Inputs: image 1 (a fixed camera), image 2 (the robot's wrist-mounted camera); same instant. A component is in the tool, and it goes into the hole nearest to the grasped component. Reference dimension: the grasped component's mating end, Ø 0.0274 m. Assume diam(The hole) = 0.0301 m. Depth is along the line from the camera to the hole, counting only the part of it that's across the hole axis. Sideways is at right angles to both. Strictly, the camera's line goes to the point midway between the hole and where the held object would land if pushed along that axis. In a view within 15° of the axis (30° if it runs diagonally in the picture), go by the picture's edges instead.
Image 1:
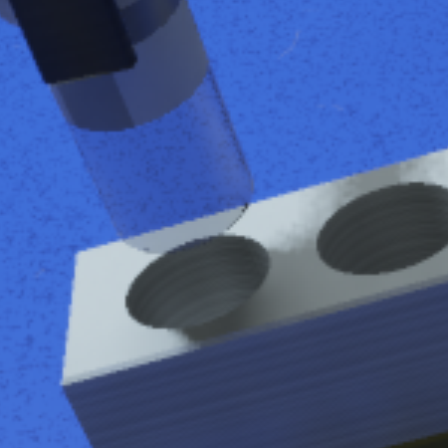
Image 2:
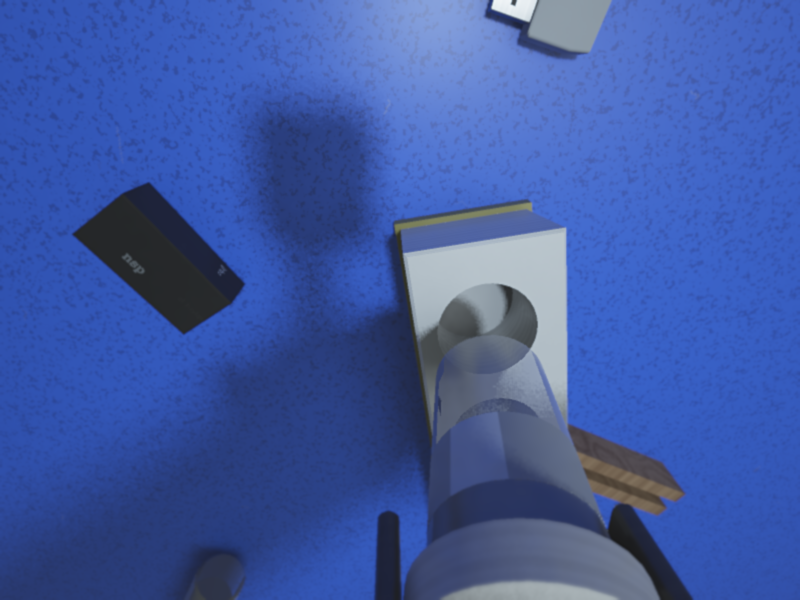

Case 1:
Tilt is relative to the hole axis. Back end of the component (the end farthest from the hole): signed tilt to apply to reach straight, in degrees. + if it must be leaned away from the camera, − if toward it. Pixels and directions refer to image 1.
8°
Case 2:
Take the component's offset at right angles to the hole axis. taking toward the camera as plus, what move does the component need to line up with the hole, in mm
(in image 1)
-5.1 mm
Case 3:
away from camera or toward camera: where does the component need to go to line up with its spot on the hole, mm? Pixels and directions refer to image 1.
away from camera, 5.1 mm
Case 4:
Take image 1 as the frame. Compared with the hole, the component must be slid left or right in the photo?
Left
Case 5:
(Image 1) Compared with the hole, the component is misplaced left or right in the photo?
Right
